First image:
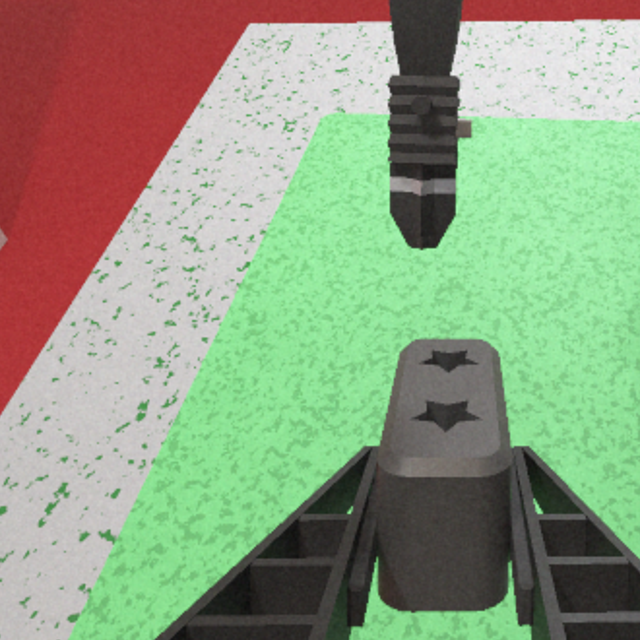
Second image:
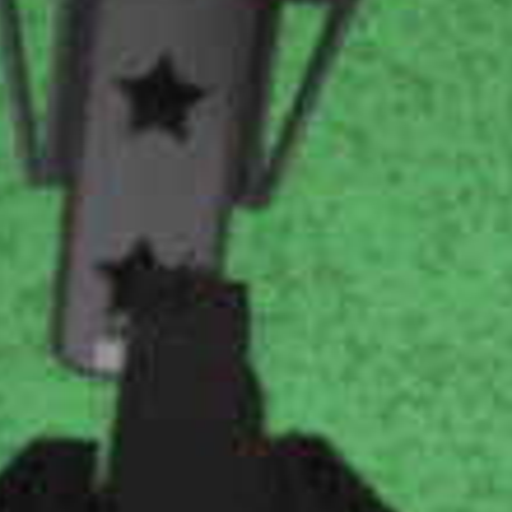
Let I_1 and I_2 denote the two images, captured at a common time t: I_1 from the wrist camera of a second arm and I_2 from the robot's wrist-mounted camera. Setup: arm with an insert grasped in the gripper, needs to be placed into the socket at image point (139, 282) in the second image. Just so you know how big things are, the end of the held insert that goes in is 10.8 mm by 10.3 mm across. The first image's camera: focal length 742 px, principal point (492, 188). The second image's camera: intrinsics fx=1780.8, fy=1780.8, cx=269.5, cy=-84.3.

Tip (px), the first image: (423, 246)
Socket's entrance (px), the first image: (448, 359)
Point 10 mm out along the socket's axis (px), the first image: (449, 307)
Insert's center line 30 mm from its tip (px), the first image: (426, 65)
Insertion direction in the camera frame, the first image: [-0.02, 0.99, 0.16]
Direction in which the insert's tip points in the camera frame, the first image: [-0.03, 0.99, 0.16]
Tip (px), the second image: (186, 282)
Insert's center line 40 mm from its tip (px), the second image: (177, 455)
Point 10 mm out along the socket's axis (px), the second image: (136, 313)
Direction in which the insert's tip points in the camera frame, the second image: [-0.03, -0.14, 0.99]
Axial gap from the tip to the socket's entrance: 0.0236 m
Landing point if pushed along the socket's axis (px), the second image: (187, 211)
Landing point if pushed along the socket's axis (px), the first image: (421, 380)
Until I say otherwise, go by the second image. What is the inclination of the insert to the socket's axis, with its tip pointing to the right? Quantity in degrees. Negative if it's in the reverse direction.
1
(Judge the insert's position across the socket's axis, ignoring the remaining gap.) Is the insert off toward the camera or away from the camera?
toward the camera
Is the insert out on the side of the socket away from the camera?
No
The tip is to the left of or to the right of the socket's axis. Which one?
Right
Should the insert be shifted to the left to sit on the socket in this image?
Yes
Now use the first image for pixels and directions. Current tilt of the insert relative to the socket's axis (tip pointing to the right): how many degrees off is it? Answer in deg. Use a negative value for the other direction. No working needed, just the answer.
-1
